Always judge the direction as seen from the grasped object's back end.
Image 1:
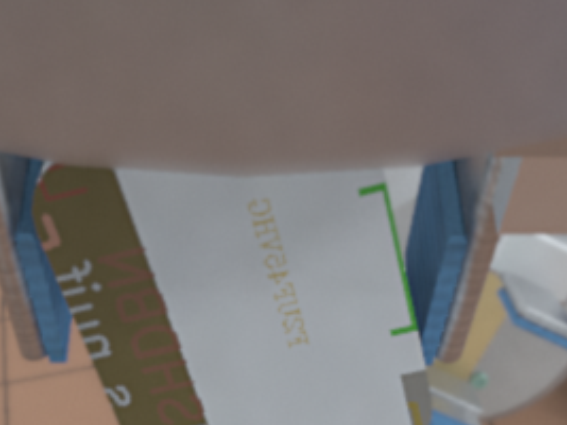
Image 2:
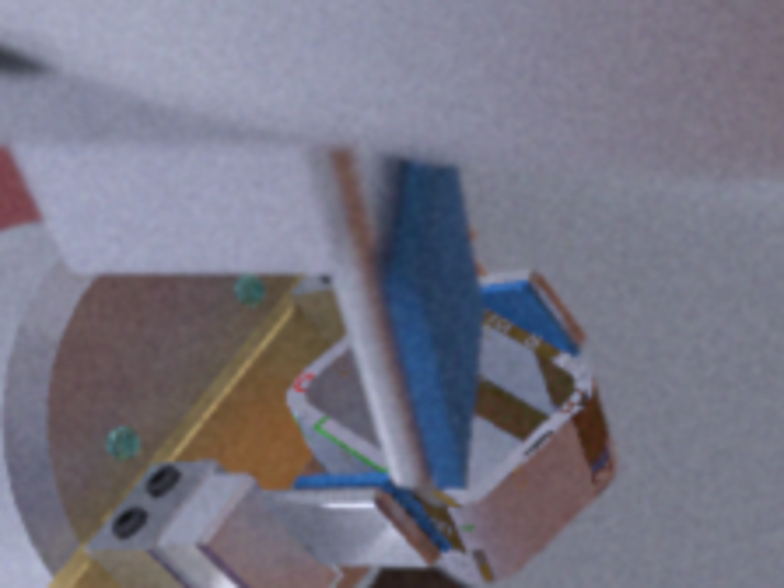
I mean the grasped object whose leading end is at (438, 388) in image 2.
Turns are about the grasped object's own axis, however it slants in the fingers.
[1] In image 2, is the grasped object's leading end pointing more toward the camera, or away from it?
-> toward
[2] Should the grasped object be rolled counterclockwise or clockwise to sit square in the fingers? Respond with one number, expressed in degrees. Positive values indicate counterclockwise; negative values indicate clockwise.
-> -15
